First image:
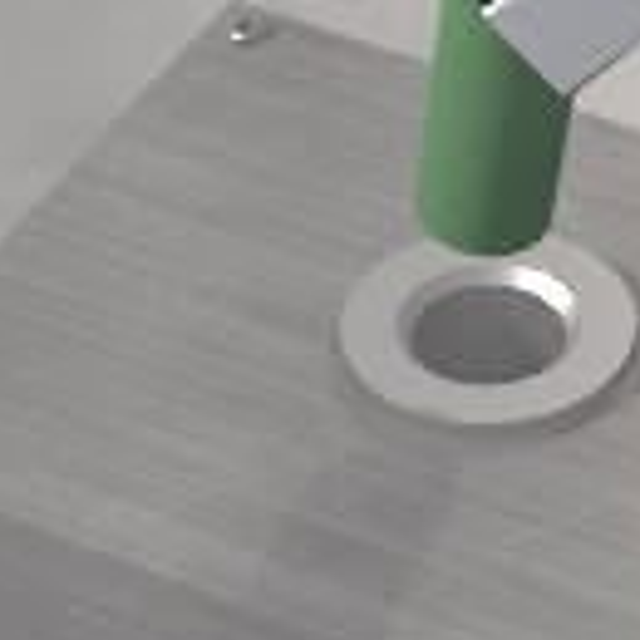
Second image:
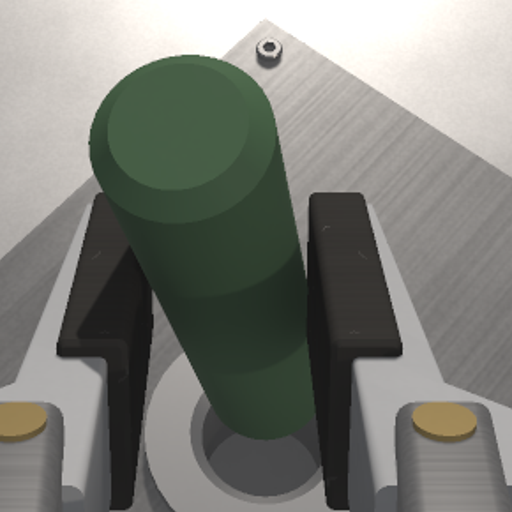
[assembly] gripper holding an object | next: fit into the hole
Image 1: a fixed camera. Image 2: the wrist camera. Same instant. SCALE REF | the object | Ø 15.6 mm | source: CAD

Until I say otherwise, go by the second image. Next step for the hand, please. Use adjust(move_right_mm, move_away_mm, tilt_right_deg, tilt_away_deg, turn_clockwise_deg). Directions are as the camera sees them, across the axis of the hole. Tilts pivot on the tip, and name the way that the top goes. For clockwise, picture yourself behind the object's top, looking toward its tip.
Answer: adjust(0.0, -0.3, 7, 8, 0)
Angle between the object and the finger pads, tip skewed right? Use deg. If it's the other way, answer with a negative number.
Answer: +7
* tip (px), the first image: (481, 219)
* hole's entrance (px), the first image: (488, 323)
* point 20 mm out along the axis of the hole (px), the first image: (482, 183)
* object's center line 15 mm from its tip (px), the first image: (497, 119)
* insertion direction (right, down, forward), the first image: [0.03, 0.62, 0.79]
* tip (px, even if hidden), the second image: (267, 385)
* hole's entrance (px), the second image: (265, 431)
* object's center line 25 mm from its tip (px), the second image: (246, 323)
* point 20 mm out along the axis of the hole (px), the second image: (268, 371)
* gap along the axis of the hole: 15.0 mm
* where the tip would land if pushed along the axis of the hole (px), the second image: (265, 429)
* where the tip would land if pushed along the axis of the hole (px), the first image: (485, 324)
